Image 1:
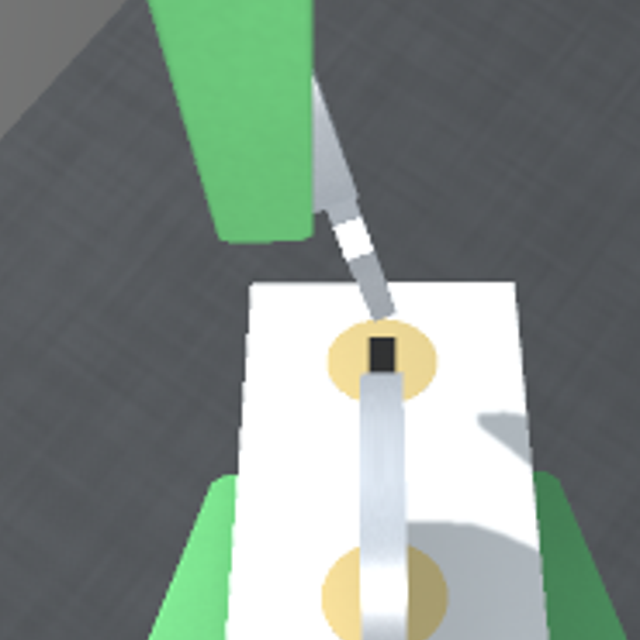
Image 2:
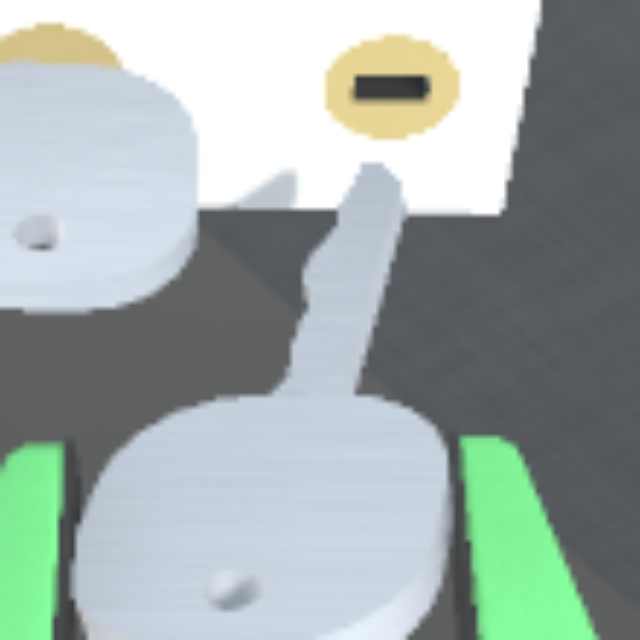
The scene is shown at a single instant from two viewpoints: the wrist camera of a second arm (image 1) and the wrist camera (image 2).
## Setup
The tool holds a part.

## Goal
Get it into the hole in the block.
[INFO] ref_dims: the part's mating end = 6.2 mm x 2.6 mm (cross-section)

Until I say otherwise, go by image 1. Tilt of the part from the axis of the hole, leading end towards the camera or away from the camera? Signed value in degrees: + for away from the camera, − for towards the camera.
14
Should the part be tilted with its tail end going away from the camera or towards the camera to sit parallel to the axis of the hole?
Away
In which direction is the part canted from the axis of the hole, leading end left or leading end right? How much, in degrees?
10° right
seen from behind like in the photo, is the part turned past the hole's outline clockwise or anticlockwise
anticlockwise
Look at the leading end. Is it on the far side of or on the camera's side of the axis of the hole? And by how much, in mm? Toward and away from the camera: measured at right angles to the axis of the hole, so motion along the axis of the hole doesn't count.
2.0 mm to the camera's side
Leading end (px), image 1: (382, 310)
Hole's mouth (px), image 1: (382, 361)
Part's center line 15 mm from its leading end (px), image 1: (352, 233)
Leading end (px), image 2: (374, 175)
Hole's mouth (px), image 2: (391, 88)
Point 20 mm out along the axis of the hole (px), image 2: (404, 257)
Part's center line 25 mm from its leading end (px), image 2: (317, 359)
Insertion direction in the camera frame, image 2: [-0.05, -0.78, 0.63]
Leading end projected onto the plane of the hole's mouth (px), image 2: (368, 89)
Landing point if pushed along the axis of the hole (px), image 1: (383, 375)
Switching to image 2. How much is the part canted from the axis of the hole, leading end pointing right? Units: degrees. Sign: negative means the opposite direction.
12
